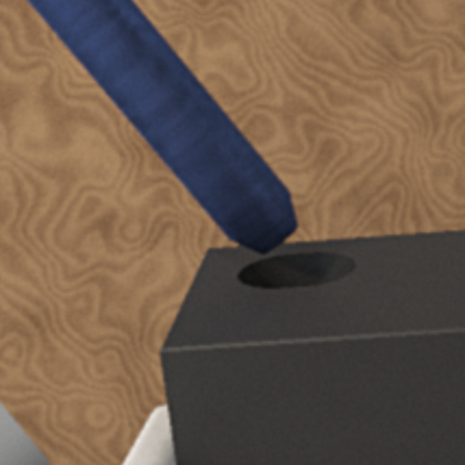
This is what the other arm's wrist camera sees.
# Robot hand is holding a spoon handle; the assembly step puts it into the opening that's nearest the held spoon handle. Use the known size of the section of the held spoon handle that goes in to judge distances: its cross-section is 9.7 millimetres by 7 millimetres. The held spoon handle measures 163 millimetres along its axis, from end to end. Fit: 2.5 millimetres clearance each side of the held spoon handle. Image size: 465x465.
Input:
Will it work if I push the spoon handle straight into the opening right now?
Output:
Not yet. Tilt the spoon handle's tail end 33° to the right and 5° nearer to the camera, pivoting on its leading end. Then slide it straight in.
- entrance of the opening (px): (296, 269)
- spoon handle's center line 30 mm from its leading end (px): (120, 48)
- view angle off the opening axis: 70°
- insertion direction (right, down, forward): [0.09, 0.95, 0.28]
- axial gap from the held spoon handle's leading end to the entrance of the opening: 3.8 mm
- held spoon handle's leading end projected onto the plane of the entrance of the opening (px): (283, 269)
